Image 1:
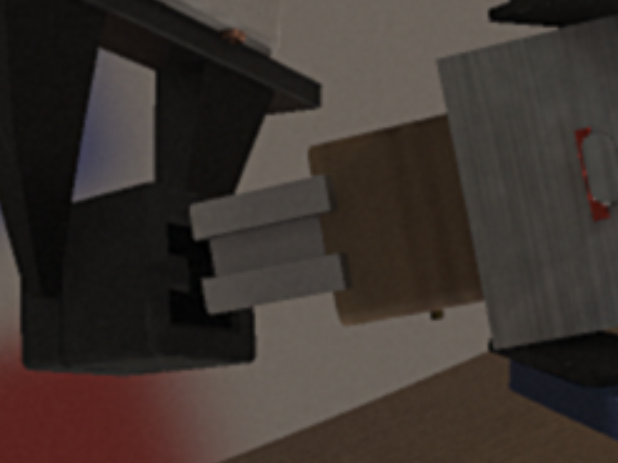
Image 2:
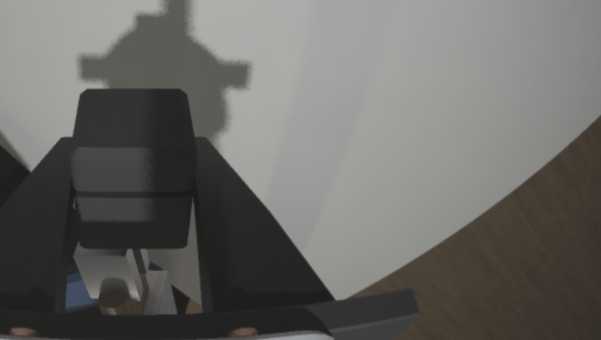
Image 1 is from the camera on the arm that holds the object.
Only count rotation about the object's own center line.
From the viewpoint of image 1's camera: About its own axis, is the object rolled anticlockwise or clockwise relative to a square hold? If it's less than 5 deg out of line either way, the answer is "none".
none

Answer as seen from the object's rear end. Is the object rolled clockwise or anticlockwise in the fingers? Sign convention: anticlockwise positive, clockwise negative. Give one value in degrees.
-3

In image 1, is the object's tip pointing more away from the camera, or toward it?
away
